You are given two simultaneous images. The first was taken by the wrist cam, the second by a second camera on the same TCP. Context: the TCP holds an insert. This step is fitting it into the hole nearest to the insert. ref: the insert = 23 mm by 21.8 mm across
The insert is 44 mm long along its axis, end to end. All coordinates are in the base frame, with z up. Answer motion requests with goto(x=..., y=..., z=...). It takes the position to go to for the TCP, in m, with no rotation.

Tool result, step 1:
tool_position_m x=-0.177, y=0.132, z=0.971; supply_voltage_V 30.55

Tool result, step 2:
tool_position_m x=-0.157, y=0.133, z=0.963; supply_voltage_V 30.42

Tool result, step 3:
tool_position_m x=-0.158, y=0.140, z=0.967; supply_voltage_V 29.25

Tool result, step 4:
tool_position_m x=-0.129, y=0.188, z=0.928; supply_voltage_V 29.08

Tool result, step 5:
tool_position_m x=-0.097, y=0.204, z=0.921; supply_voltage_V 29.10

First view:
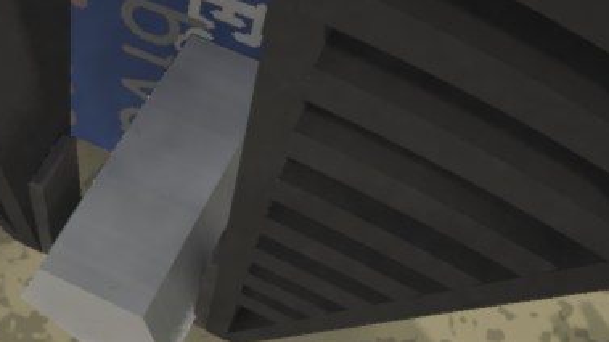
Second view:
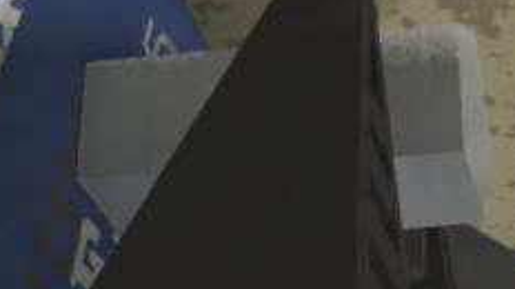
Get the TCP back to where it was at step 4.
goto(x=-0.129, y=0.188, z=0.928)
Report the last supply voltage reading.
29.10 V
